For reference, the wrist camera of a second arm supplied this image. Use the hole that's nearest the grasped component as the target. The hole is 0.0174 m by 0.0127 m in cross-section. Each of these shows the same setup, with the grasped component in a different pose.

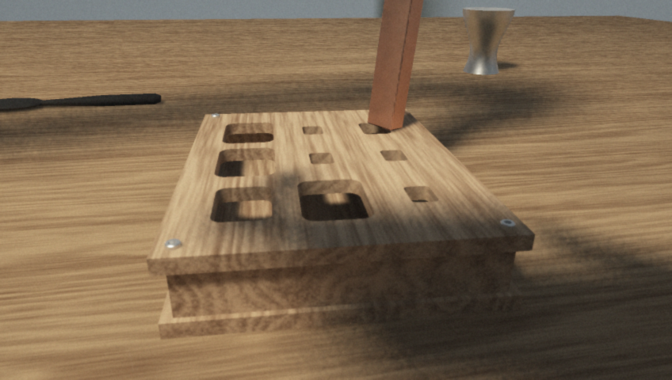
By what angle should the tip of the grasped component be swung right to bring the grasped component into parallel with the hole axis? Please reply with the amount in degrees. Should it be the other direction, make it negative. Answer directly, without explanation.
6
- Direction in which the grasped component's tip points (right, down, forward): [-0.11, 0.92, 0.37]

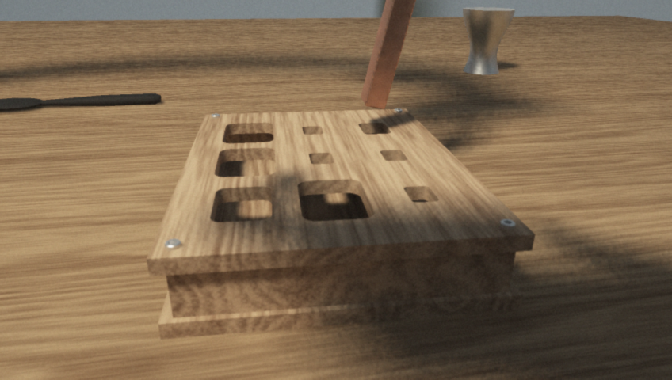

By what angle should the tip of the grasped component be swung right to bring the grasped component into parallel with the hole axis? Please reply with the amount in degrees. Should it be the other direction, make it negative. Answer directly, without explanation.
13
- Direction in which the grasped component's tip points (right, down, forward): [-0.23, 0.88, 0.41]

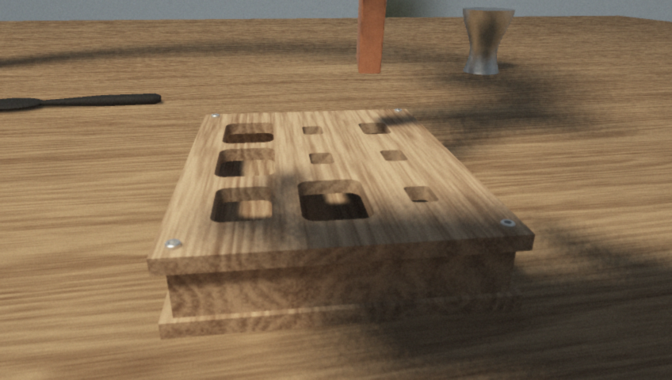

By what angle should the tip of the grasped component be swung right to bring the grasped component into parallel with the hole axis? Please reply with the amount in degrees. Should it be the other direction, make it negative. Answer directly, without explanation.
2
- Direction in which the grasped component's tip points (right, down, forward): [-0.01, 0.71, 0.71]

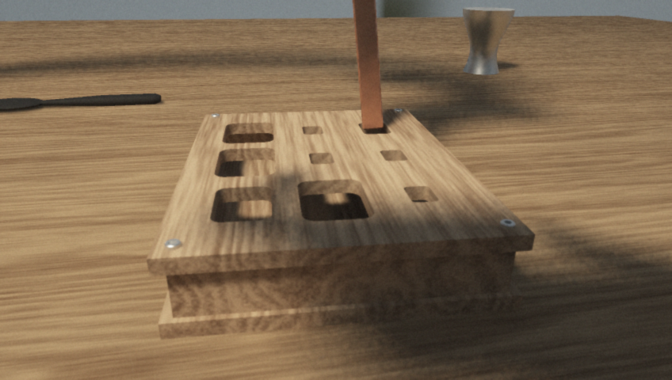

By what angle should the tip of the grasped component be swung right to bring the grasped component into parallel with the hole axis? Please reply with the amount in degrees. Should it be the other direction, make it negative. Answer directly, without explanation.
-6
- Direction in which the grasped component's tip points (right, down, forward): [0.10, 0.90, 0.42]

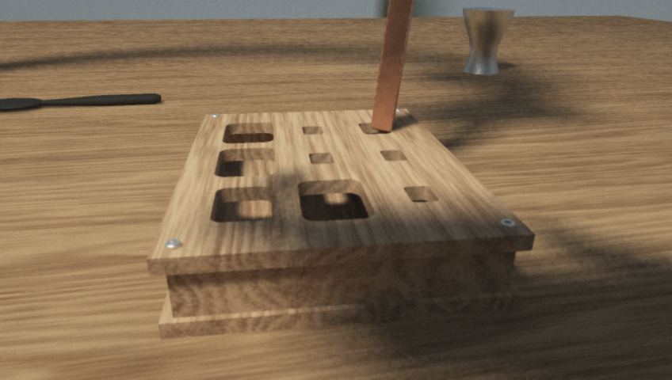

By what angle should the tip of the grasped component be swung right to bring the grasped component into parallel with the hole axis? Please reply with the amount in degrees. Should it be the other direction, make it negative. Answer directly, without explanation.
6
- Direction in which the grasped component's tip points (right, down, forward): [-0.11, 0.88, 0.46]

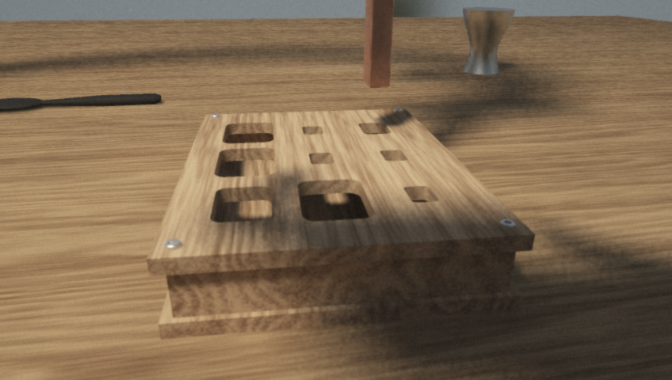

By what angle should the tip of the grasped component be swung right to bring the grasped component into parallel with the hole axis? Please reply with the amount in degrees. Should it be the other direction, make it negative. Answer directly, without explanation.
0
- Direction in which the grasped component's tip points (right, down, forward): [-0.01, 0.91, 0.41]

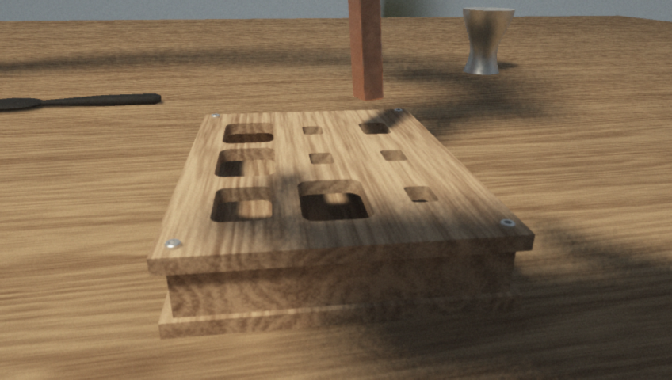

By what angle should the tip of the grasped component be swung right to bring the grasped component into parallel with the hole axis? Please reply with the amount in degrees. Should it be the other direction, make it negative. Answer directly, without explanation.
-4
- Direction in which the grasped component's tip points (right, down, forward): [0.07, 0.93, 0.36]

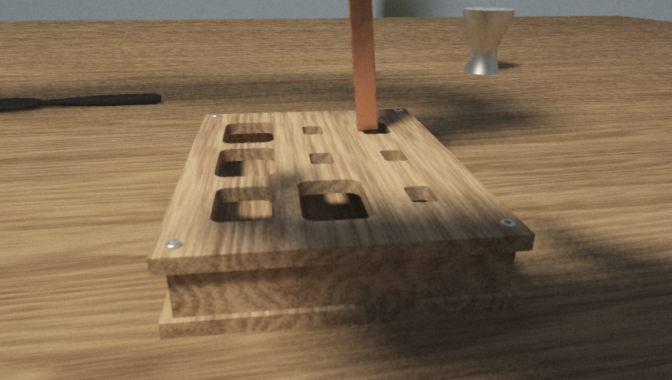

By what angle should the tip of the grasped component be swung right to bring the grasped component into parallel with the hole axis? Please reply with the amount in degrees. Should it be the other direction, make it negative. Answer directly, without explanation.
-5
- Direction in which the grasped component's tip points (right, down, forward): [0.09, 0.82, 0.57]
